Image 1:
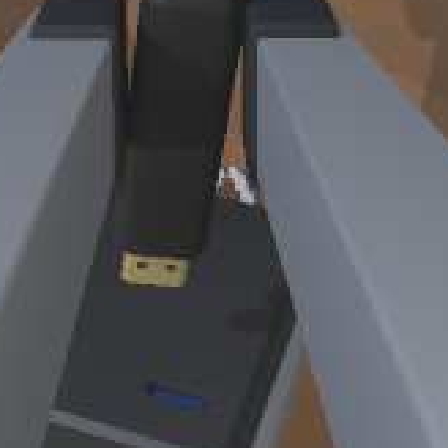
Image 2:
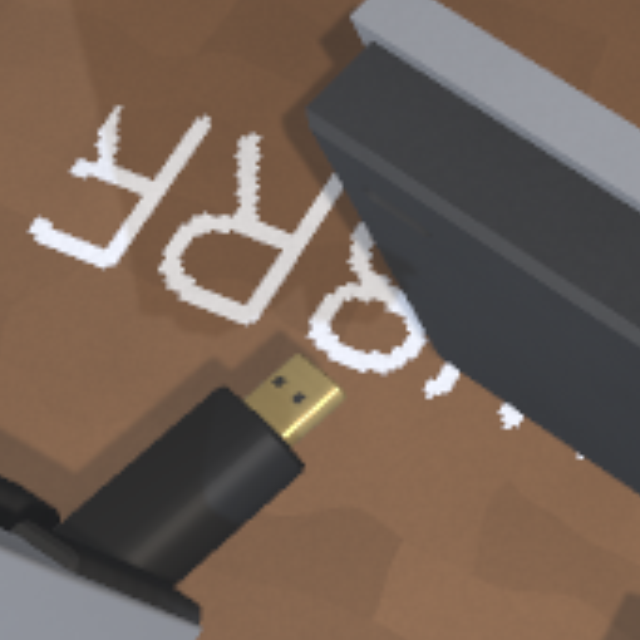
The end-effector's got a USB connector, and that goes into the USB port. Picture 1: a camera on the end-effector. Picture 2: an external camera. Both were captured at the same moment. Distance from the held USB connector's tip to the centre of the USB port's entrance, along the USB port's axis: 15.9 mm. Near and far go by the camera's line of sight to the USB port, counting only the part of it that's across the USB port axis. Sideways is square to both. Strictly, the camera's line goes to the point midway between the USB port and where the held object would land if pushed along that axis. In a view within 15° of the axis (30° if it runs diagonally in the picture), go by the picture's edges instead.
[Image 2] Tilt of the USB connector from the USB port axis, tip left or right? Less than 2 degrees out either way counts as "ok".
right
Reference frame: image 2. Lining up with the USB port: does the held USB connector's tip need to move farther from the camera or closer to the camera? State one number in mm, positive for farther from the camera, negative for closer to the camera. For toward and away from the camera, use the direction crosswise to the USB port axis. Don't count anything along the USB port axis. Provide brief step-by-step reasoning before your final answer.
Image 2: tip at x=323, y=374, USB port at x=396, y=212
Image 1: tip at x=153, y=278, USB port at x=177, y=394
Let g be the gap along the axis, d the offset away from image 2's camera, and s the offset to the right in image 2
s ≈ 5.3 mm
In image 2 it looks 15.5 mm out along the axis: 0.97 g + 0.23 d = 15.5
In image 1 it looks -3.1 mm across the axis (right is positive): 0.78 d - 0.63 s = -3.1
Solving: g = 15.9 mm, d = 0.3 mm
Answer: -0.3
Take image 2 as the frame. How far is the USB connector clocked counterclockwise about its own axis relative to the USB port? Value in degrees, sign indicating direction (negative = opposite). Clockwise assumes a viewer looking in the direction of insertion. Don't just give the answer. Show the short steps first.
Across its tip, its midline runs from x=316, y=365 to x=330, y=382
Matched to the USB port, that would run from x=319, y=368 to x=327, y=380
So it's rolled about 19° counterclockwise
Answer: 19
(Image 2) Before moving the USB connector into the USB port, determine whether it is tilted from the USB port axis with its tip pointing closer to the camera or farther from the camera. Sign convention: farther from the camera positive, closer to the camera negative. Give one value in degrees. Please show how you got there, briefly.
If it were straight, the USB connector would be seen about 80° from end-on
It's seen about 84° from end-on
Its tail end leans 84 - 80 = 4° farther from the camera, so its tip points closer to the camera
Answer: -4
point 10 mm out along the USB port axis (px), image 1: x=177, y=338
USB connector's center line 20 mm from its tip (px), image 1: x=171, y=158
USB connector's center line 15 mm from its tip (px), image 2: x=196, y=485
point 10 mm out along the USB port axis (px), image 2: x=323, y=288
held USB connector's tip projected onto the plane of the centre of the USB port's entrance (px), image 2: x=438, y=250
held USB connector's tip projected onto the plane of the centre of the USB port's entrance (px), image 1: x=154, y=368
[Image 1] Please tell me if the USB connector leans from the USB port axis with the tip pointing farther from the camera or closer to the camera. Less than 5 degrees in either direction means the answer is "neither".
neither
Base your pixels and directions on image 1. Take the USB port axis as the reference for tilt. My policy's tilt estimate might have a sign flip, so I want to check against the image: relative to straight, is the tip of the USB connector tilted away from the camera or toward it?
The tip is tilted away from the camera.
